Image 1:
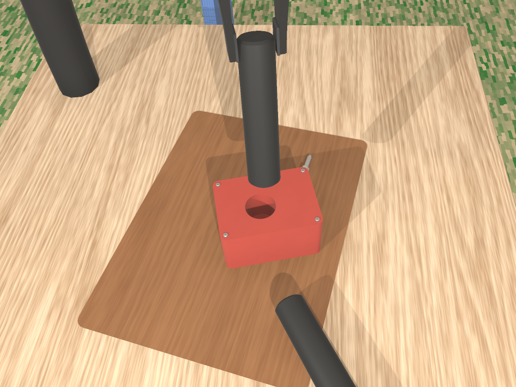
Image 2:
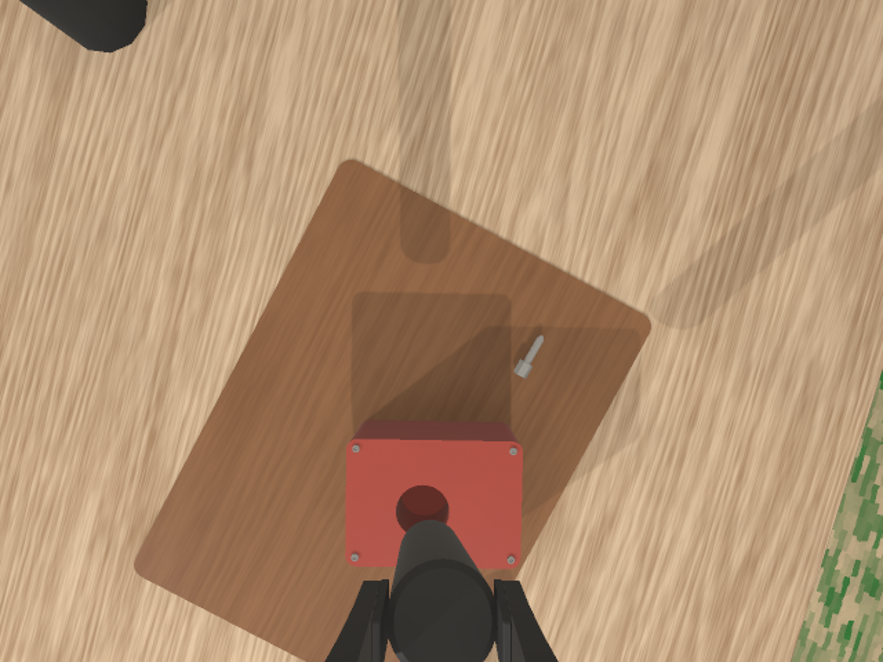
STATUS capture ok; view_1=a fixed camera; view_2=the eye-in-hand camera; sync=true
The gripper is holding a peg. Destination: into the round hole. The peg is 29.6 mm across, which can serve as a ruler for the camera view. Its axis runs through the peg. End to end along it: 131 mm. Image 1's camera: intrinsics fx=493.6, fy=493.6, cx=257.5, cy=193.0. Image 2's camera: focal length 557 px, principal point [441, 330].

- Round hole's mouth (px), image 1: [260, 206]
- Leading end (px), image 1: [264, 179]
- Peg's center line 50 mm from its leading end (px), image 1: [261, 131]
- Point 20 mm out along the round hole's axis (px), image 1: [259, 193]
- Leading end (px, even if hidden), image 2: [430, 551]
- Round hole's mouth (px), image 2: [422, 511]
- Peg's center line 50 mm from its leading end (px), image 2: [433, 568]
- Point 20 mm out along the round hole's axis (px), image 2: [421, 525]
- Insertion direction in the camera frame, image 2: [0.00, -0.04, 1.00]
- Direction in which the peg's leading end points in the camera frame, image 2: [-0.04, 0.25, 0.97]
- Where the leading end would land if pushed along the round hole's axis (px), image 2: [431, 517]
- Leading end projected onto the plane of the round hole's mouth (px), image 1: [266, 208]
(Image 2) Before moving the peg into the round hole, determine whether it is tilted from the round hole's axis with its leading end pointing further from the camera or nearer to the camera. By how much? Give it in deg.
Further, 17°
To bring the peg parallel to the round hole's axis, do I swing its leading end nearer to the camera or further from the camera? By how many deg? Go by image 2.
Nearer, 17°
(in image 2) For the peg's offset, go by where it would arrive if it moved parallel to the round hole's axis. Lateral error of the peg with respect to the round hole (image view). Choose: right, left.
Right
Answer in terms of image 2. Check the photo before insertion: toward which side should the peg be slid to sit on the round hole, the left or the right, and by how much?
The left, 5.4 mm
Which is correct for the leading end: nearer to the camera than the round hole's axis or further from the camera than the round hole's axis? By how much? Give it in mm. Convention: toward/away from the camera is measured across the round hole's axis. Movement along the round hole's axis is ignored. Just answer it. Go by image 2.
Further, 3.2 mm
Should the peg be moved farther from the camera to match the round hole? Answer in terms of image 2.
No
